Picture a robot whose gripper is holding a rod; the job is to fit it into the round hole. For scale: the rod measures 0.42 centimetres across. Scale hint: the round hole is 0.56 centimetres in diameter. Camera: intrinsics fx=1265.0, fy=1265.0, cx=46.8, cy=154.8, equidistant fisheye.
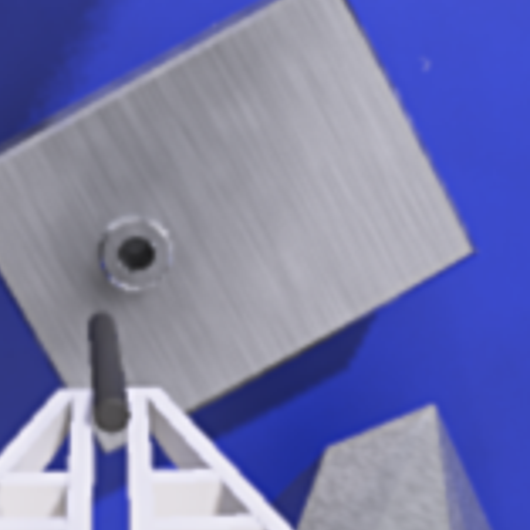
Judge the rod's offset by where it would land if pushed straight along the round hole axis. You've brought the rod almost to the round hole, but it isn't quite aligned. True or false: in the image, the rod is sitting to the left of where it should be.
True
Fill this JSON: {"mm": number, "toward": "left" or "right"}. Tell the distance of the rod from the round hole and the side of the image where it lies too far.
{"mm": 5.2, "toward": "left"}
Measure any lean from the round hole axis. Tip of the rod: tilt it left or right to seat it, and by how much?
Right by 2°
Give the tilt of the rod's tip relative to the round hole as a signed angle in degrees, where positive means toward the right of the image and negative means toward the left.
-2°
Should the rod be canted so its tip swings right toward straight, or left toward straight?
Right
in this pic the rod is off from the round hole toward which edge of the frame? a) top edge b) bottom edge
b
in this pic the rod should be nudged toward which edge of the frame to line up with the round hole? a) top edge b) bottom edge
a
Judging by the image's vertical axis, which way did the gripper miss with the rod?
Down
